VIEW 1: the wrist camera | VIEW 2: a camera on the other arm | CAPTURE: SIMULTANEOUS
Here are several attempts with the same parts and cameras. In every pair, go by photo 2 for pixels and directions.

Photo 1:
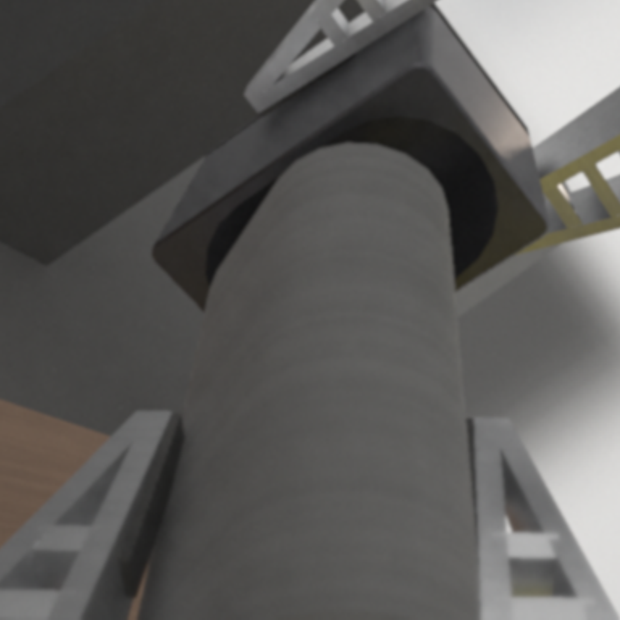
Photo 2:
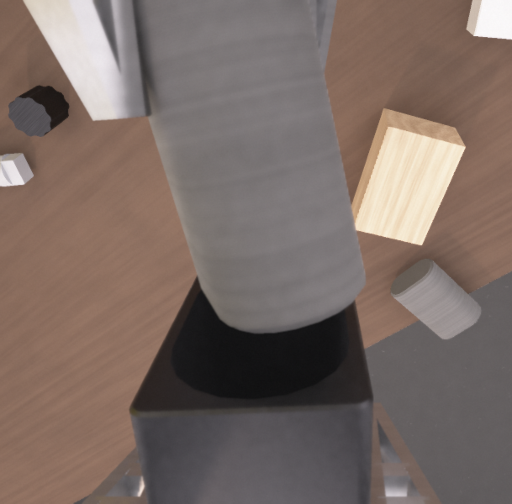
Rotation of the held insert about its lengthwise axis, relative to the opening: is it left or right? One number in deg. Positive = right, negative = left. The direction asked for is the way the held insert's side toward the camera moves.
21.7

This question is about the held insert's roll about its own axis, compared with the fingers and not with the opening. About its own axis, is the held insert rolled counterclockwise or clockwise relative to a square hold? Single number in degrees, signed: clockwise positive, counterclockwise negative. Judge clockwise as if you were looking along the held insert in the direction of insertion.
31.2

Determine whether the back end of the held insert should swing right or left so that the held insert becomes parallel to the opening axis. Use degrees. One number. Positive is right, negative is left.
10.9
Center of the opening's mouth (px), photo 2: [266, 315]
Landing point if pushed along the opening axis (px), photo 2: [279, 309]

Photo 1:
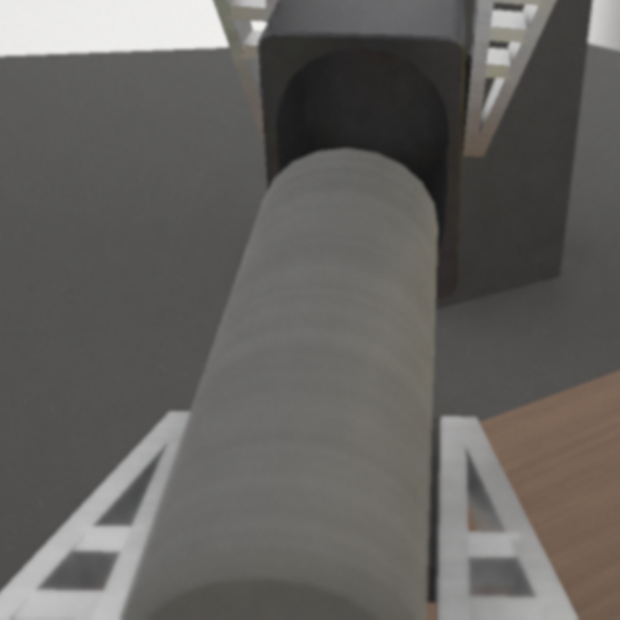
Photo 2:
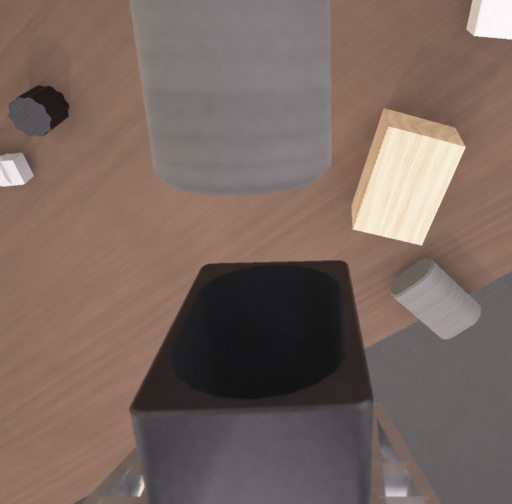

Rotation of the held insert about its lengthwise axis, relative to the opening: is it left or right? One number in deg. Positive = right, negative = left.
0.0

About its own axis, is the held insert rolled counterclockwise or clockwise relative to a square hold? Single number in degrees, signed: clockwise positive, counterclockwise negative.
0.0

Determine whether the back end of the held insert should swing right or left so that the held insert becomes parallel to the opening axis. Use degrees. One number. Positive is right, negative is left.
0.0
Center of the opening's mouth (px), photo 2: [266, 315]
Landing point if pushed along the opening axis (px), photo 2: [263, 314]

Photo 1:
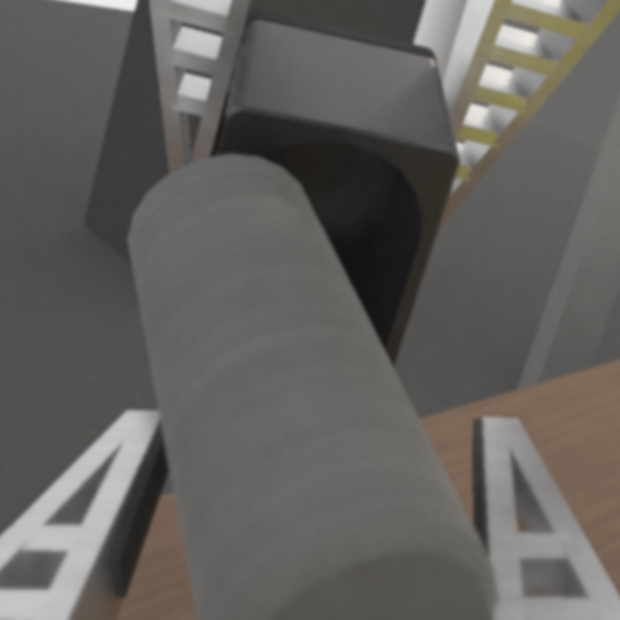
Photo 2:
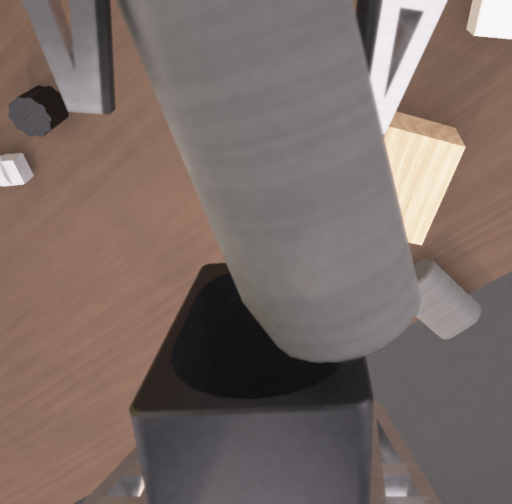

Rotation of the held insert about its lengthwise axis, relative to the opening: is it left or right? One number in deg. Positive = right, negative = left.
24.2

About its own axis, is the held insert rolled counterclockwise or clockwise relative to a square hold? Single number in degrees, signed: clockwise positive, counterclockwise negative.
-9.8

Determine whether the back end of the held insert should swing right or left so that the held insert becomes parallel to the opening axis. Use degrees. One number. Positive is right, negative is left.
15.5
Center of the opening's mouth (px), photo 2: [266, 315]
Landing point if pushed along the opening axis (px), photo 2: [323, 315]

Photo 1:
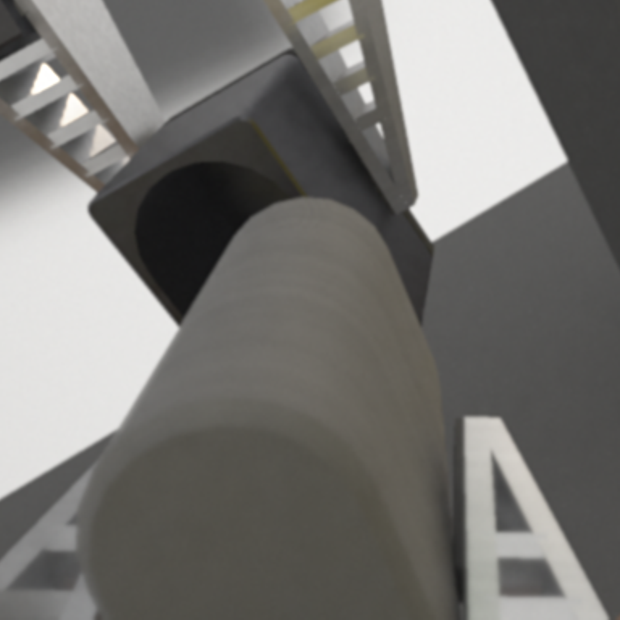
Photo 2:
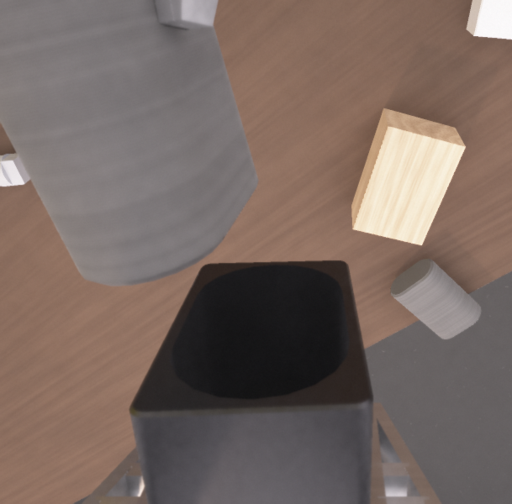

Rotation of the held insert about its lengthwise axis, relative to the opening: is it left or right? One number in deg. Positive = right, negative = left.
-9.9

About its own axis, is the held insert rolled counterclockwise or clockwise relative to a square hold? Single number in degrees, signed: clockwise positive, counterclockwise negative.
-22.7

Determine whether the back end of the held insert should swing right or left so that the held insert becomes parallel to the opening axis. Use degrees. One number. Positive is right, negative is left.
12.4
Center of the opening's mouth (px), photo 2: [266, 315]
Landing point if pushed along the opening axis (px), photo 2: [191, 301]

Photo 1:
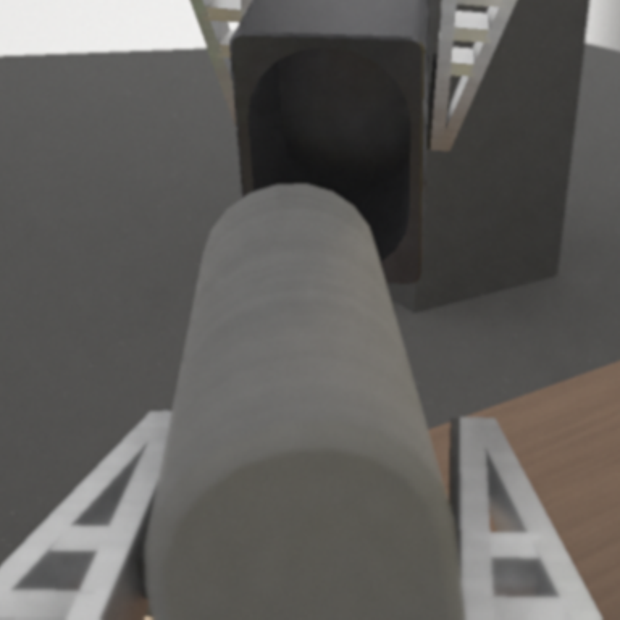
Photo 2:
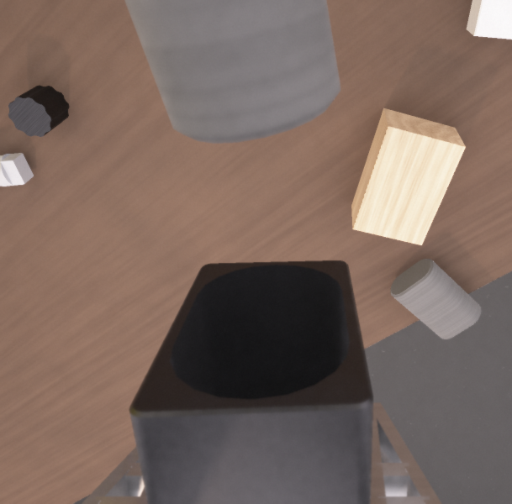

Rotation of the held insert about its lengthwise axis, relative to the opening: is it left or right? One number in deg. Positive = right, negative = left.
6.7

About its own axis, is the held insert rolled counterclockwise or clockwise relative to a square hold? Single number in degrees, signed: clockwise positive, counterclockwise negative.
-7.9

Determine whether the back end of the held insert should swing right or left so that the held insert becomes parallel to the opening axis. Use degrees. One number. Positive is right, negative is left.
11.4
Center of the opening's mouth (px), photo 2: [266, 315]
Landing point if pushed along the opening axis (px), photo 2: [269, 305]

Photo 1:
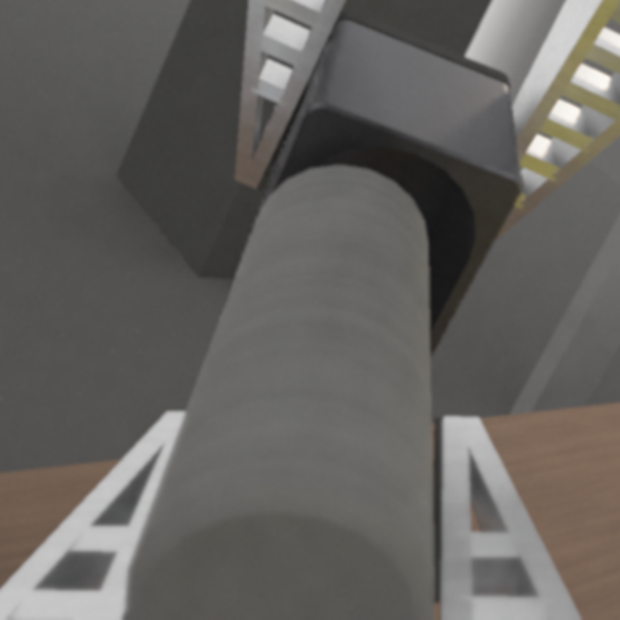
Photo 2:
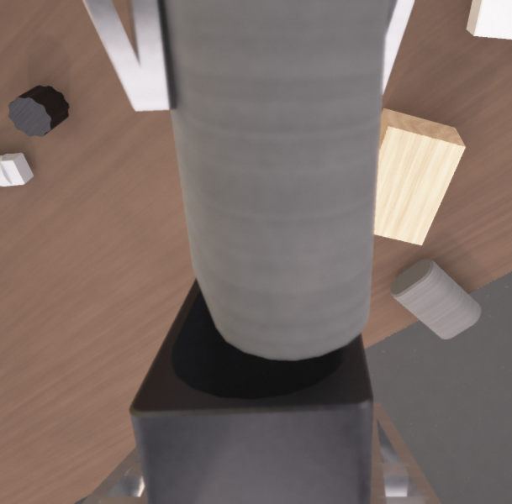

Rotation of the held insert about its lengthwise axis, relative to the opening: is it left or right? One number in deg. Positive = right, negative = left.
21.9

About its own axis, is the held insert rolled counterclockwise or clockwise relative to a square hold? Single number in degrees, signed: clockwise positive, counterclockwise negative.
-0.1

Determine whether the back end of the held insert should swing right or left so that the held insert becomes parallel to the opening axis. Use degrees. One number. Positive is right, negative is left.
-0.2
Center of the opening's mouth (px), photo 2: [266, 315]
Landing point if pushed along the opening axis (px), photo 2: [276, 316]
